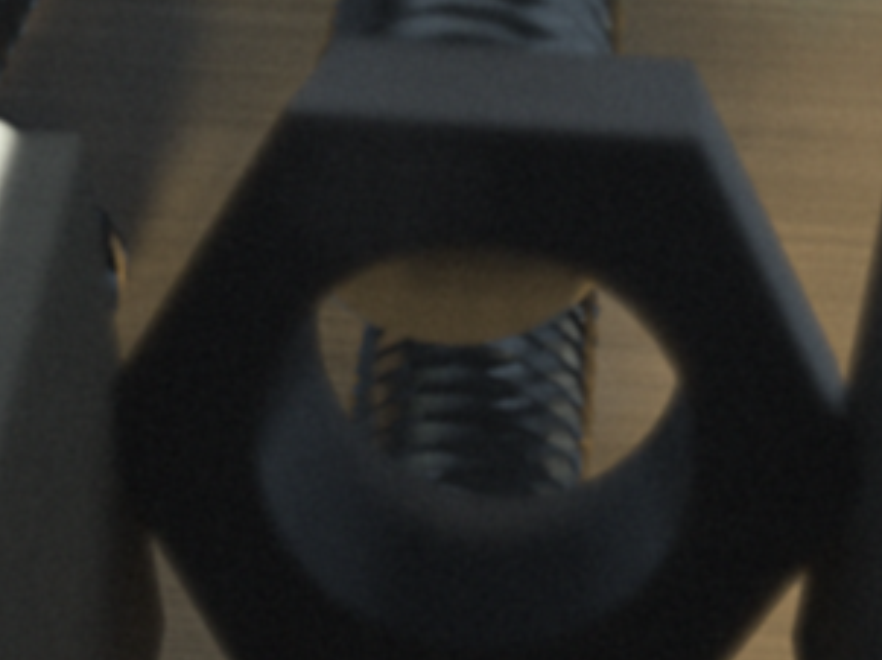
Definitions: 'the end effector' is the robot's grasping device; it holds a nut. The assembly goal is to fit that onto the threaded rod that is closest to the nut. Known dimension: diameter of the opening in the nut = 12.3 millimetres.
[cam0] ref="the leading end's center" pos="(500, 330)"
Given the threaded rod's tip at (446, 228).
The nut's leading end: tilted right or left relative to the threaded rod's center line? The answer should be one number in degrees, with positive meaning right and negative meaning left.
2
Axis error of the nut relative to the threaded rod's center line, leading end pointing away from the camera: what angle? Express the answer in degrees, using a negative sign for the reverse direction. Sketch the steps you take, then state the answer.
If it were straight, the nut would be seen about 42° from end-on
It's seen about 21° from end-on
Its back end leans 42 - 21 = 21° towards the camera, so its leading end points away from the camera
Answer: 21
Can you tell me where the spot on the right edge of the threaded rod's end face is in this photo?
(608, 250)
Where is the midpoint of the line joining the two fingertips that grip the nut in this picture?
(483, 410)
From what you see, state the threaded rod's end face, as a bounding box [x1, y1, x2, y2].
[284, 92, 609, 349]
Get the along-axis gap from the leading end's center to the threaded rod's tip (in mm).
4.7 mm
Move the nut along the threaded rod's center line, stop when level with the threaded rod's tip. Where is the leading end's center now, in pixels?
(510, 243)
